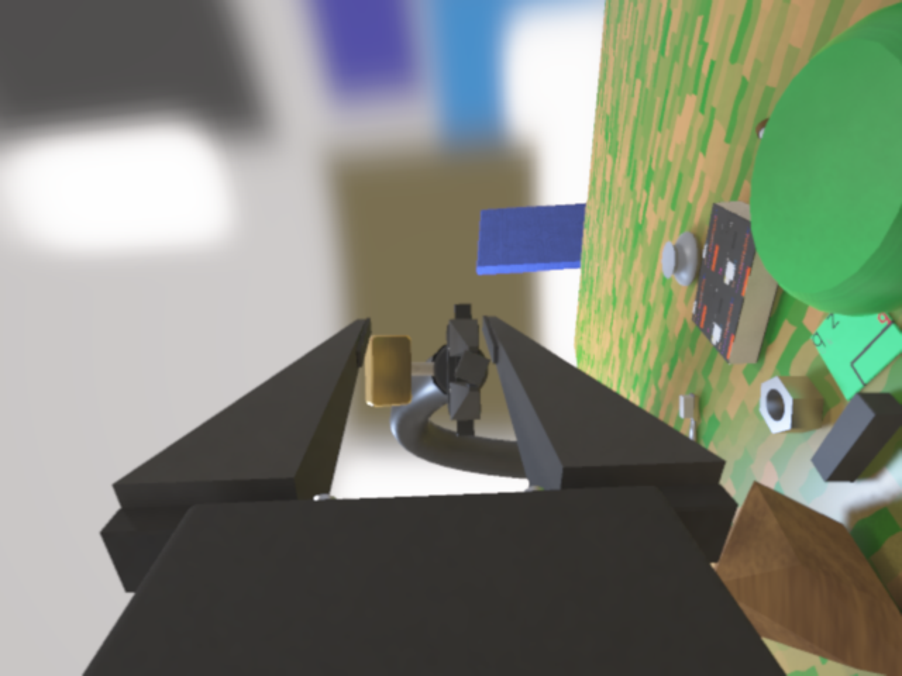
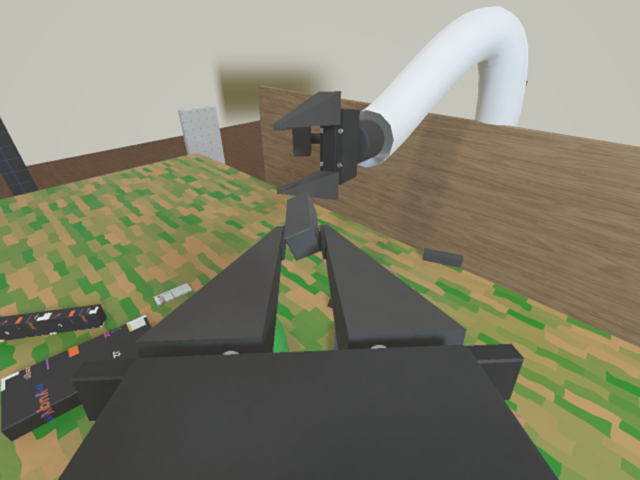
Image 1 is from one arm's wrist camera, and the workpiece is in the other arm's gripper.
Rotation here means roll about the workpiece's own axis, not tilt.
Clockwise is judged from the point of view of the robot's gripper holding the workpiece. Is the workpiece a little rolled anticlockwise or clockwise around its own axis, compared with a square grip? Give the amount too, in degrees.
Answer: anticlockwise, 23 deg

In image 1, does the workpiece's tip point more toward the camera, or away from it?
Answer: toward

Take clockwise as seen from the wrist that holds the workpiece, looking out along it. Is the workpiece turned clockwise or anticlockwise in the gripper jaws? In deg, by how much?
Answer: anticlockwise, 23 deg

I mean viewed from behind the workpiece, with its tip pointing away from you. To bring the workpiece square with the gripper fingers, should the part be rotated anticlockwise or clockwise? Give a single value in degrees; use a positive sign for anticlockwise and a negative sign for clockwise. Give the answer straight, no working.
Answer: -23
